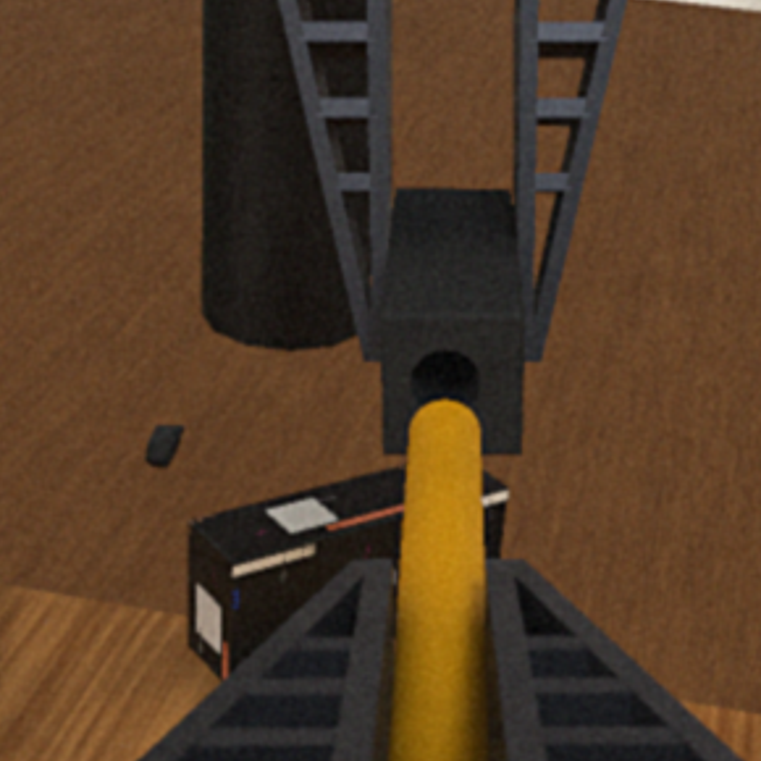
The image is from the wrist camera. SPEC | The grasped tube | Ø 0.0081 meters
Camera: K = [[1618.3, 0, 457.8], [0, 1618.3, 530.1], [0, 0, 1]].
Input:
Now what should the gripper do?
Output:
It's lined up and straight, so push it straight in.

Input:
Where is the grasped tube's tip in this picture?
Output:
x=444, y=433

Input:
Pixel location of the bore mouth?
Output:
x=445, y=382

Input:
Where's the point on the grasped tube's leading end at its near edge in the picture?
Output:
x=445, y=400

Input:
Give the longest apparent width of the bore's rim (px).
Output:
70 px

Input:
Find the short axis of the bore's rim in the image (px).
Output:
65 px

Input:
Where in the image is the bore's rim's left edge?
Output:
x=410, y=382

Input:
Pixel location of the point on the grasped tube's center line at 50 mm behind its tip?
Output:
x=440, y=659

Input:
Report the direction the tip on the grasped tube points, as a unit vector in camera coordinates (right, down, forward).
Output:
[0.00, -0.45, 0.89]

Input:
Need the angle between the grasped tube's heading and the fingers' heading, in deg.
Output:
6°

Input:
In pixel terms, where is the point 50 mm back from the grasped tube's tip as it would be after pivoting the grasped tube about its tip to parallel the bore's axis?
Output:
x=442, y=659

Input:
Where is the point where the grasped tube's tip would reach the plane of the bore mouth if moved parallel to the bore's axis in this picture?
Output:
x=445, y=382
